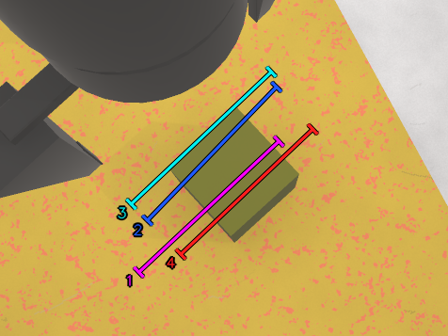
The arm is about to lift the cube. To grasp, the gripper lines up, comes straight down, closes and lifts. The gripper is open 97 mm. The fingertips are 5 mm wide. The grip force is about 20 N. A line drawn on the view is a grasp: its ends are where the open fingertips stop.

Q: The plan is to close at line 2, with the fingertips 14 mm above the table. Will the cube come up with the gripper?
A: Yes.
